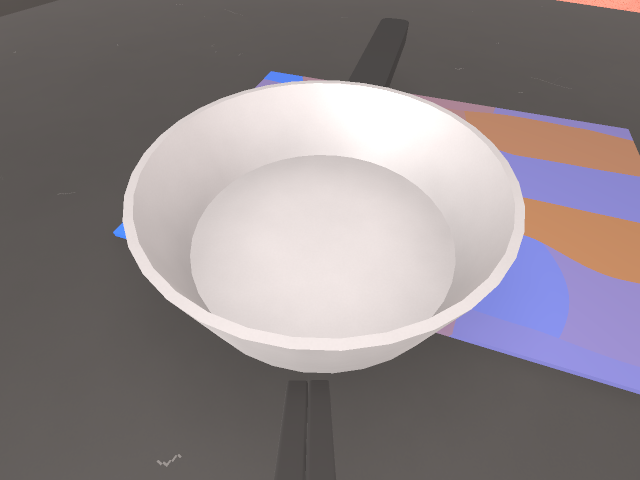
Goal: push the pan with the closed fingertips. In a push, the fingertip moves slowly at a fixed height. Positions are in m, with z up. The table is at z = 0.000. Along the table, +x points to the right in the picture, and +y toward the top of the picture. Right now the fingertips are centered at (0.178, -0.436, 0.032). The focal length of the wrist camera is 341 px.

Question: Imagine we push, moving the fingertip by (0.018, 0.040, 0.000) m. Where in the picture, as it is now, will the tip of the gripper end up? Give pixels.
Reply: (362, 287)

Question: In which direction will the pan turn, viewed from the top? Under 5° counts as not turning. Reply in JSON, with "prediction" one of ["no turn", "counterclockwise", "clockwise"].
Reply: {"prediction": "counterclockwise"}
